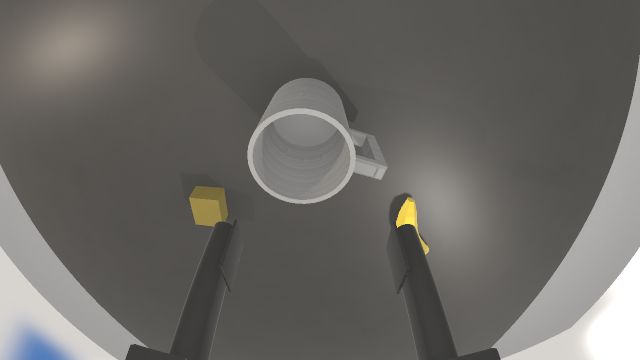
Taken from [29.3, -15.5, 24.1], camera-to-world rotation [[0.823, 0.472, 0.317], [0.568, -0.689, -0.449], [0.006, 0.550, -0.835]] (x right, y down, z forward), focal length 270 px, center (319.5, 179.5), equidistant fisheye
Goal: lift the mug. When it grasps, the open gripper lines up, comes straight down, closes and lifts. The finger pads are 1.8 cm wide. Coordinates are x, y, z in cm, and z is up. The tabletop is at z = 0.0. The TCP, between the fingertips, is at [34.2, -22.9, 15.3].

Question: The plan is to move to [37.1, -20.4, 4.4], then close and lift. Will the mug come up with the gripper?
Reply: Yes.

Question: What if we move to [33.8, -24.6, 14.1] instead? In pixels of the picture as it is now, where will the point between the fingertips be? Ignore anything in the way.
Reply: [289, 234]

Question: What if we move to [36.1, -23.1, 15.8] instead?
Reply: [346, 260]
